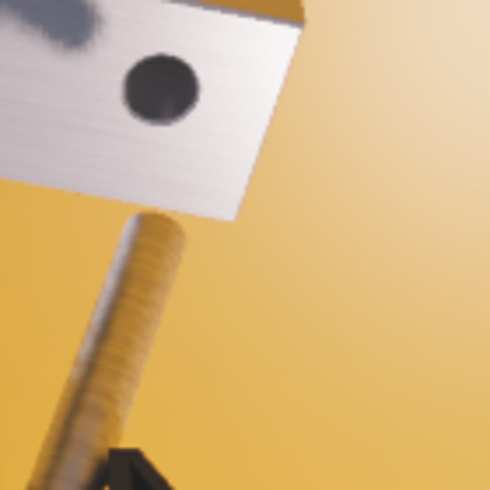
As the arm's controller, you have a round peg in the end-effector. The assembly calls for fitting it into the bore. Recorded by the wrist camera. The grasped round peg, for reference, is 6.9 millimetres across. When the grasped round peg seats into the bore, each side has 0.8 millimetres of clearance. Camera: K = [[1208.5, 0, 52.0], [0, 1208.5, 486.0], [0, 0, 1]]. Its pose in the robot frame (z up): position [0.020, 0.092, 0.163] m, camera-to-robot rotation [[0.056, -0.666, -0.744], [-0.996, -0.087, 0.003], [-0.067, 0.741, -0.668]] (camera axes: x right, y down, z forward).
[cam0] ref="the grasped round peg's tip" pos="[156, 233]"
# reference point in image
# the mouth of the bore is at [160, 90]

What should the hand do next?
Swing the round peg's tail end 14° to the right and 8° nearer to the camera, pivoting on its tip. Move the round peg 3 mm nearer to the camera. Then slide it straight in.

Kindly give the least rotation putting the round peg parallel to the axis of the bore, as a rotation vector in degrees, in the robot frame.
[13, 9, 0]

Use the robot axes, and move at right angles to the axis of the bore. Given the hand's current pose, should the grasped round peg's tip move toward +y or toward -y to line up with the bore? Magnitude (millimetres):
0 mm

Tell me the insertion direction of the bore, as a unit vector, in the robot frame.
[0.00, 0.00, -1.00]

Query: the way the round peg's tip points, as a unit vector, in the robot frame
[0.16, -0.22, -0.96]
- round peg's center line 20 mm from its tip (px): [105, 375]
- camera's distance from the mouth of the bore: 14.9 cm
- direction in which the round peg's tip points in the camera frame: [0.29, -0.80, 0.53]
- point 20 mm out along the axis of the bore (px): [159, 189]
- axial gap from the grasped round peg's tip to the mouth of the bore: 23 mm
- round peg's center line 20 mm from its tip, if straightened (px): [154, 360]
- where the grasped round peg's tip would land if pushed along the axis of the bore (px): [158, 116]
